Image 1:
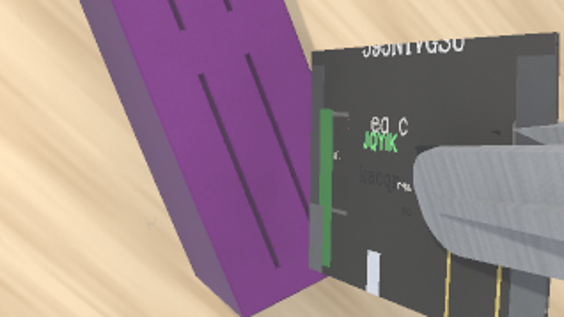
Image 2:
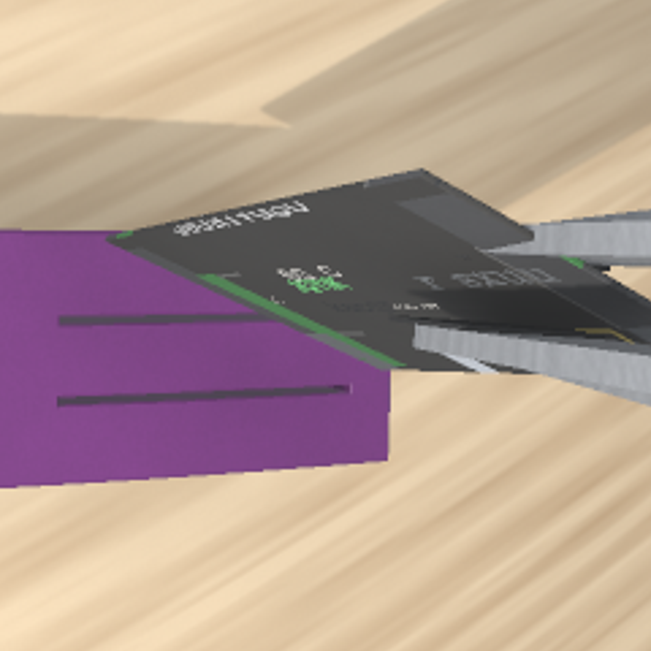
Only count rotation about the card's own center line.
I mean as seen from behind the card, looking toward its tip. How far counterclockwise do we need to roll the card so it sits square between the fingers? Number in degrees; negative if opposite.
+19
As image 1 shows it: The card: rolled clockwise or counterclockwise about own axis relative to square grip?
clockwise
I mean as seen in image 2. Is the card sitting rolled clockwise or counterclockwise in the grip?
clockwise
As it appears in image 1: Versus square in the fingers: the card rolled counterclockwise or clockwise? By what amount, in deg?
clockwise, 19°
